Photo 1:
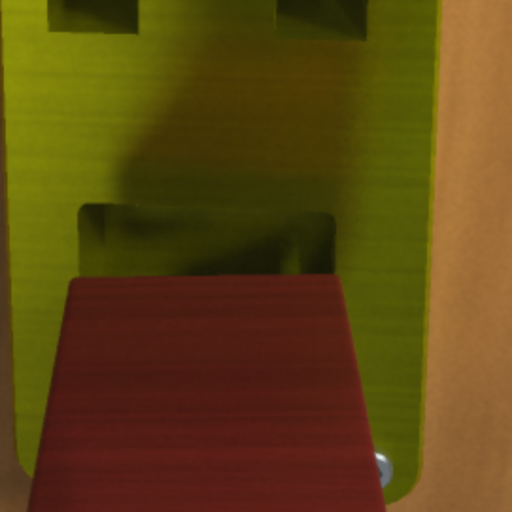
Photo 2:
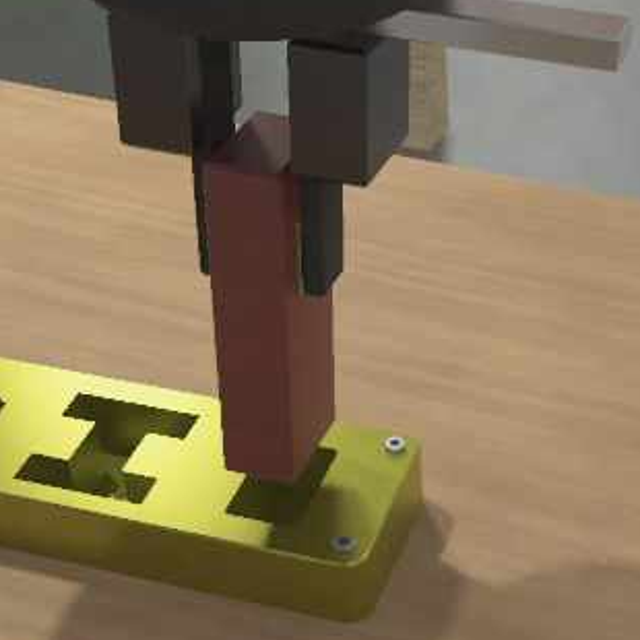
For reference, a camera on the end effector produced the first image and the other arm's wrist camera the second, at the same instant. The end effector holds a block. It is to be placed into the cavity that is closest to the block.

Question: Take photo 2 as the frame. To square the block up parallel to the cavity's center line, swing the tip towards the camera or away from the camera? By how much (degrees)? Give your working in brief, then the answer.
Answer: If it were straight, the block would be seen about 49° from end-on
It's seen about 53° from end-on
Its tail end leans 53 - 49 = 4° away from the camera, so its tip points towards the camera
Final answer: away, 4°

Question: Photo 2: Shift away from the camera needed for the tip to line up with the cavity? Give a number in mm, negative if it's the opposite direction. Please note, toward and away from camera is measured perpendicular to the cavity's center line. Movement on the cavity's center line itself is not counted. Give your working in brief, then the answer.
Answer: Photo 2: tip at (281, 446), cavity at (282, 481)
Photo 1: tip at (205, 344), cavity at (205, 282)
Let g be the gap along the axis, d the offset away from photo 2's camera, and s the offset to the right in photo 2
s ≈ 0.7 mm
In photo 2 it looks 7.3 mm out along the axis: 0.74 g + 0.67 d = 7.3
In photo 1 it looks 5.3 mm out along the axis: 0.54 g - 0.48 d + 0.69 s = 5.3
Solving: g = 9.4 mm, d = 0.5 mm
Final answer: -0.5

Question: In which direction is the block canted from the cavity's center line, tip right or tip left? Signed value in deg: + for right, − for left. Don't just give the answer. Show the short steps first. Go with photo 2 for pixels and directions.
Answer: Tip at (281, 446)
50 mm back along its center line: (271, 239)
If it were straight, that would be at (255, 250)
The difference has a component of 17.3 px right
At about 5.22 px/mm, that's 17.3 / 5.22 = 3.3 mm
Its tail end leans asin(3.3 / 50) = 4° that way, so its tip points left
Final answer: -4
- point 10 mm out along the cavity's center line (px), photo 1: (196, 345)
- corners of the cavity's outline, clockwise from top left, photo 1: (77, 202), (336, 212), (332, 362), (80, 350)
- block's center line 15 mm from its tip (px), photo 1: (206, 465)
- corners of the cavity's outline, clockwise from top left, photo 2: (269, 436), (339, 449), (296, 528), (222, 513)
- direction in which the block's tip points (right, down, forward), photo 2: [-0.03, 0.79, 0.61]
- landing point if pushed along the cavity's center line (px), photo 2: (285, 478)
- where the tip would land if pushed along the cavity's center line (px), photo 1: (213, 286)

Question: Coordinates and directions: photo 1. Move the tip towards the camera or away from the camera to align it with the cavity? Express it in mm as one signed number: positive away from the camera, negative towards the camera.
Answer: -0.3
